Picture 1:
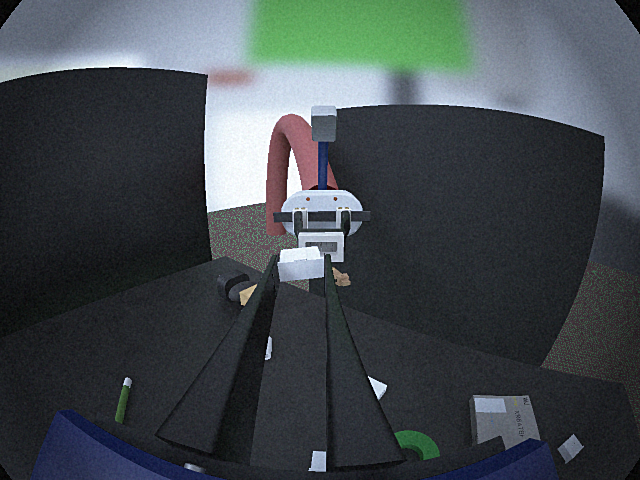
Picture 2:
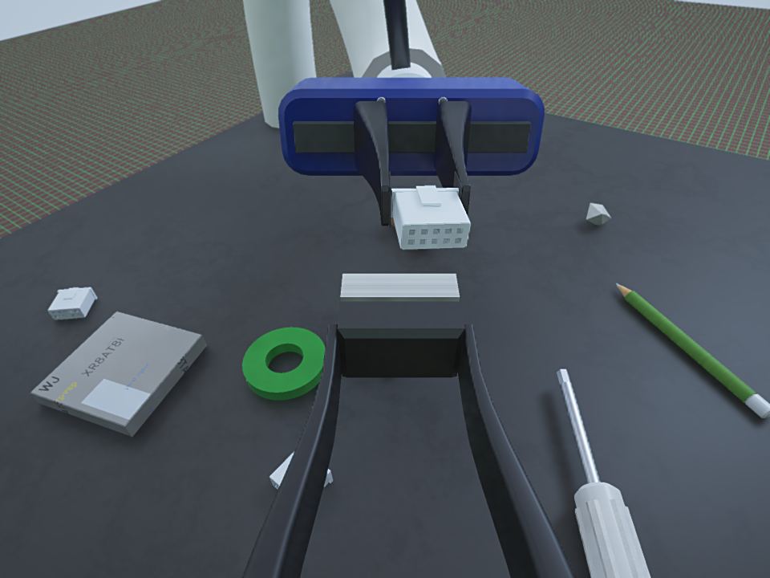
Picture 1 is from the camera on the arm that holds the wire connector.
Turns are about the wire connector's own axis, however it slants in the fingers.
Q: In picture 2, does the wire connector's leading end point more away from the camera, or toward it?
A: toward

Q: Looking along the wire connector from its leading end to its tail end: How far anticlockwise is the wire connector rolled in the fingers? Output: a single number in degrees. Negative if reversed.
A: -3

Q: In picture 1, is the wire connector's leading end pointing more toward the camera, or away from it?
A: away
